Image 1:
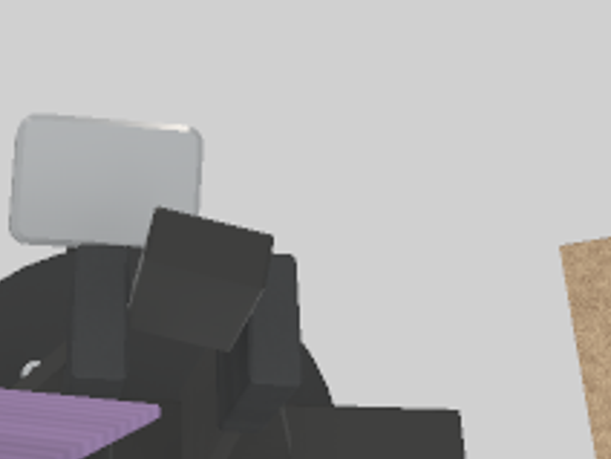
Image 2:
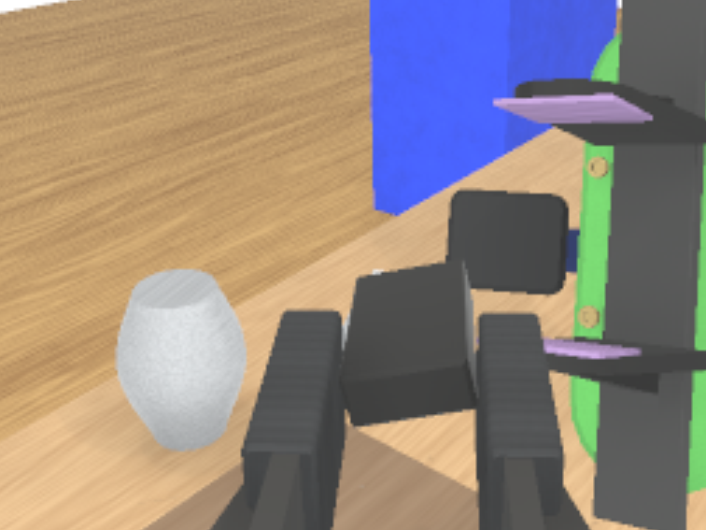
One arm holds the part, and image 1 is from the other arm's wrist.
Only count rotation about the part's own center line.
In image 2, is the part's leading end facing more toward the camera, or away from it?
away
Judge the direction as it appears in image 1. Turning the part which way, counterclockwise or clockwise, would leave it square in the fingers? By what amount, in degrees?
12° counterclockwise
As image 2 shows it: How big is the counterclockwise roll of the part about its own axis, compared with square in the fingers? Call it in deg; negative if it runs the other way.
12
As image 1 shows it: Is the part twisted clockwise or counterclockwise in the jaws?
clockwise
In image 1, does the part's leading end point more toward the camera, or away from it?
toward
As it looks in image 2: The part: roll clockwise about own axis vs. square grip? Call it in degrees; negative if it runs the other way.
-12
